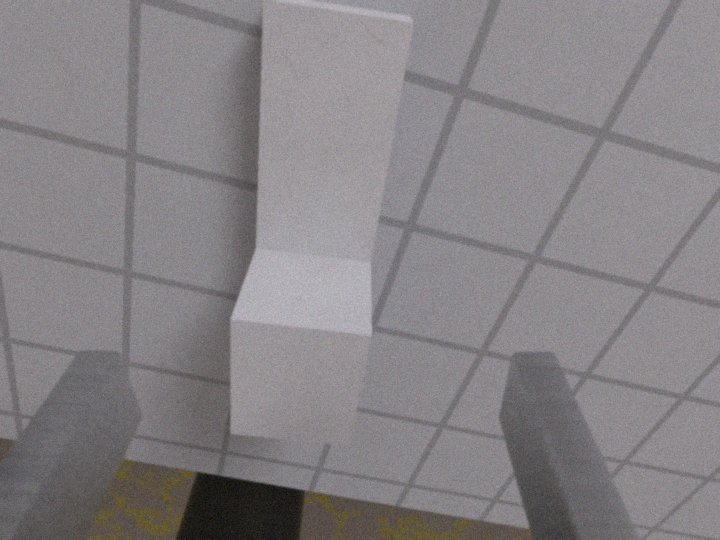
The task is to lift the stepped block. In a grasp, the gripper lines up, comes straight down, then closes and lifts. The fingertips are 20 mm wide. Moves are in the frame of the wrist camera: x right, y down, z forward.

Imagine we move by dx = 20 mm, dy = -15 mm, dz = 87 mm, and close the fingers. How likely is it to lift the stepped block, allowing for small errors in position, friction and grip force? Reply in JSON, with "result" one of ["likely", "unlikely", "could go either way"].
{"result": "unlikely"}

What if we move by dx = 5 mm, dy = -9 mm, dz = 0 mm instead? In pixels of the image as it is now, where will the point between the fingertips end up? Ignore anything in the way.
(339, 338)

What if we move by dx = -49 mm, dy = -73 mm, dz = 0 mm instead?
(79, 35)
